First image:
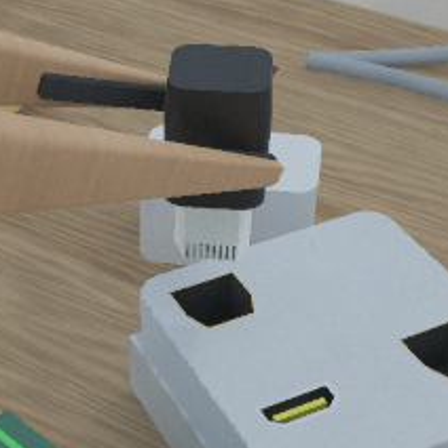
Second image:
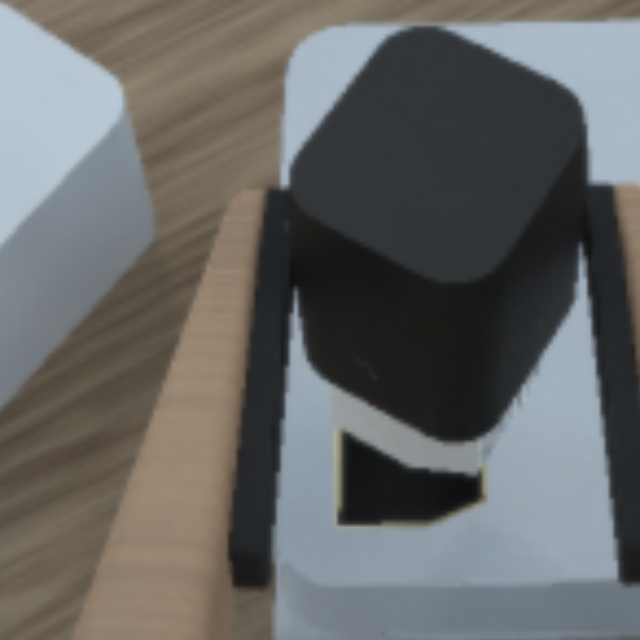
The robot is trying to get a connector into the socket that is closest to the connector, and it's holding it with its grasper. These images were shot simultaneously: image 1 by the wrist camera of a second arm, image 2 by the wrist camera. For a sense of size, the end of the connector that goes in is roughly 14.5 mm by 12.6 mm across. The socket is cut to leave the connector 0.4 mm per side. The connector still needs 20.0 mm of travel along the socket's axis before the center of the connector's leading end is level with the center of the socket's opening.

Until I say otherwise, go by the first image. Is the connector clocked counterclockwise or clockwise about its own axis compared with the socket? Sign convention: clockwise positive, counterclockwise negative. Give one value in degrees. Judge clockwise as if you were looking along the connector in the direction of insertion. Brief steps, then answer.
Across its leading end, its midline runs from [175, 238] to [249, 242]
Matched to the socket, that would run from [179, 250] to [244, 230]
So it's rolled about 32° clockwise
Final answer: +32
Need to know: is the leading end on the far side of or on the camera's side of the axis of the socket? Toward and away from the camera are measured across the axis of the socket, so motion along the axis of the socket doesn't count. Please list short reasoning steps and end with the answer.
The first image: leading end at [212, 240], socket at [216, 301]
The second image: leading end at [442, 393], socket at [410, 449]
Let g be the gap along the axis, d the offset away from the first image's camera, and s the offset to the right in the first image
s ≈ -1.4 mm
In the first image it looks 12.0 mm out along the axis: 0.74 g + 0.67 d = 12.0
In the second image it looks 2.9 mm across the axis (right is positive): -0.84 d + 0.54 s = 2.9
Solving: g = 20.2 mm, d = -4.4 mm
Final answer: camera's side
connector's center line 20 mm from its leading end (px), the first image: [216, 155]
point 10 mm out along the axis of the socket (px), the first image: [217, 265]
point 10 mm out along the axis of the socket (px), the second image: [408, 405]
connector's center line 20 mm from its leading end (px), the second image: [440, 280]
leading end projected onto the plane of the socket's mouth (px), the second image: [443, 481]
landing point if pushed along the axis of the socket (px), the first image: [208, 314]
